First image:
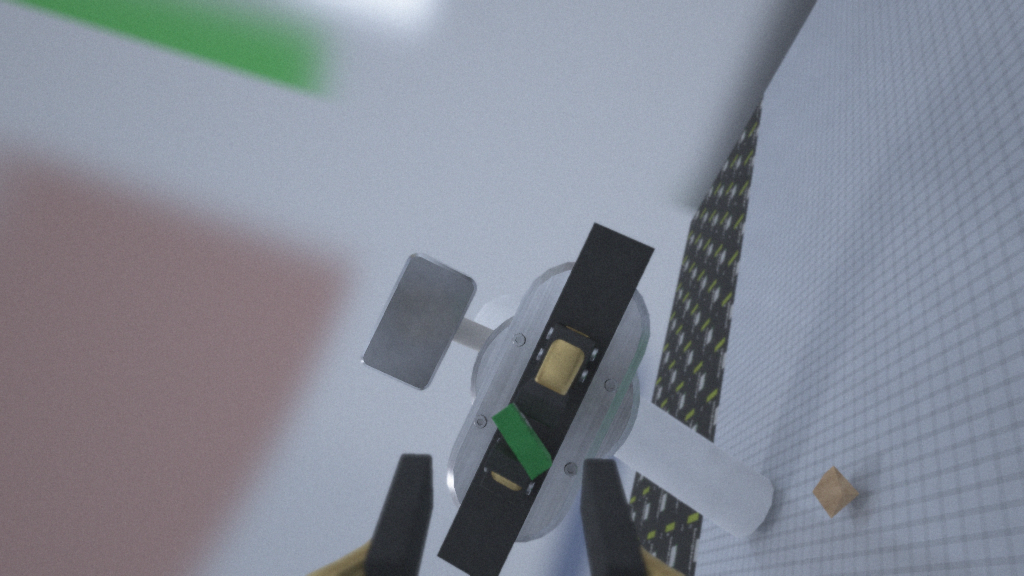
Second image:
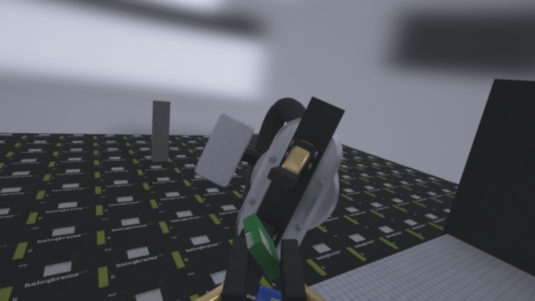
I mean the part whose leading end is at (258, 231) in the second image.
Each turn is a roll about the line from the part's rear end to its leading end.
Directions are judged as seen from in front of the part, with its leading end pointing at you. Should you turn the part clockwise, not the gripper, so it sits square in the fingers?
no

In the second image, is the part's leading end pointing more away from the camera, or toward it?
away
